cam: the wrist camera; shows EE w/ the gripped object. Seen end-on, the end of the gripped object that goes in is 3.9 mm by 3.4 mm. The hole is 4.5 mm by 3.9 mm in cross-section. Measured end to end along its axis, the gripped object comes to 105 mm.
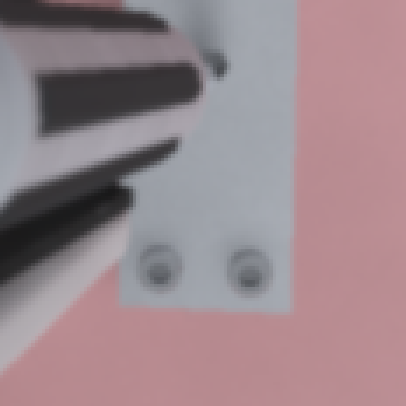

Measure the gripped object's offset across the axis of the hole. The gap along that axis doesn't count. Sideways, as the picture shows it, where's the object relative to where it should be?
Too far left
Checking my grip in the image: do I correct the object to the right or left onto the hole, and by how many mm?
Right, 1.0 mm
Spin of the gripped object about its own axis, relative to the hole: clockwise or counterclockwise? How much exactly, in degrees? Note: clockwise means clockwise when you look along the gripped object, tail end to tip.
Can't tell exactly from this view: probably between 16.0° clockwise and 12.0° counterclockwise. I'd look again from closer, or from another side.
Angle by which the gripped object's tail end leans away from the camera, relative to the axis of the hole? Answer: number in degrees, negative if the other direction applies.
-16.3
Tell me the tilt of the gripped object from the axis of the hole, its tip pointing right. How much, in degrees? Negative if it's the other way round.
+9.1
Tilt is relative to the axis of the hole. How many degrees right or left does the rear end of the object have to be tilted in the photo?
9.1° right.
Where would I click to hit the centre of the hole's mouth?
(212, 64)
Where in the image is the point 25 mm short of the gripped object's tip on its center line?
(165, 83)
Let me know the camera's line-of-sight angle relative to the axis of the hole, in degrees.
18.4
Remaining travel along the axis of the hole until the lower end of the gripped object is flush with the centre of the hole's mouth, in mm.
5.2 mm
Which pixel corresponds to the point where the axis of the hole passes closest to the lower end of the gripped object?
(211, 78)
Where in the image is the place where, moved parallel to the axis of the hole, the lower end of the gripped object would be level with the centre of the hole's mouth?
(204, 64)
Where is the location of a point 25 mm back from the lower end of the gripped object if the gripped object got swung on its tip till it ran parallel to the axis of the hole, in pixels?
(192, 154)
